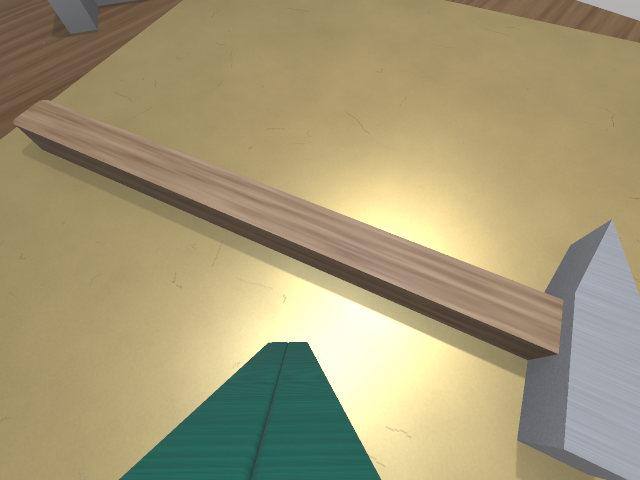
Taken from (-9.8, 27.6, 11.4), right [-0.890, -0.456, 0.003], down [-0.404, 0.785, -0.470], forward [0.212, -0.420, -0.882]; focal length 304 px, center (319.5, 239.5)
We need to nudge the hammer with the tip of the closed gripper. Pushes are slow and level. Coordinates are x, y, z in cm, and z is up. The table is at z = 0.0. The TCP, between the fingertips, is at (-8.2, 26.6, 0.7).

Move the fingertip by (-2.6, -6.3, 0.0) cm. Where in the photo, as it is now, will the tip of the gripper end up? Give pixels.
(422, 231)

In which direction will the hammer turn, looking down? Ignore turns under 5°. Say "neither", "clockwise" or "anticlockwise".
clockwise

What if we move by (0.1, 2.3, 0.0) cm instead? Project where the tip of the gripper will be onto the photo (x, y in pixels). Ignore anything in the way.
(247, 418)

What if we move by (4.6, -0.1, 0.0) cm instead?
(180, 283)

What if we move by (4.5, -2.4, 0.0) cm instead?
(220, 237)

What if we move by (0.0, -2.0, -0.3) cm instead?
(316, 297)

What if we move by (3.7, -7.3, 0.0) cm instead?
(298, 159)
